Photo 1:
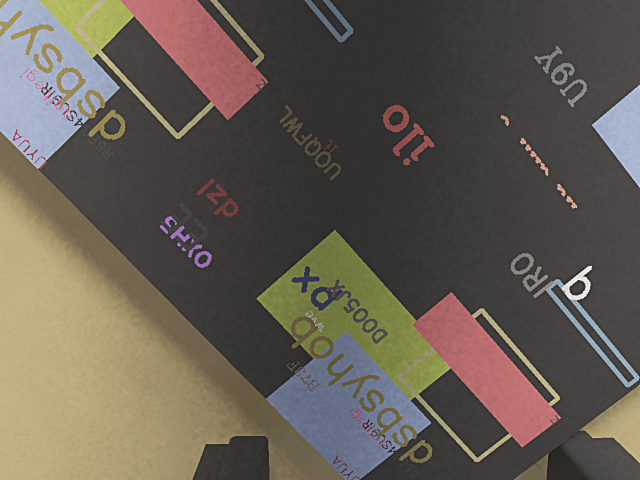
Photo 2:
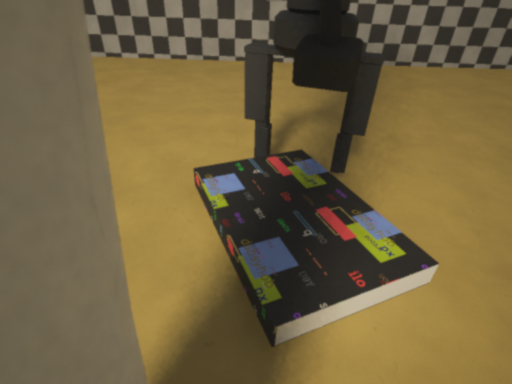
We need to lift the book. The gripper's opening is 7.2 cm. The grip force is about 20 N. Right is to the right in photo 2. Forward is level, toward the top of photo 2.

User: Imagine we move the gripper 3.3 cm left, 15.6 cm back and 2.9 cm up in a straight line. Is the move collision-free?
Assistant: No.
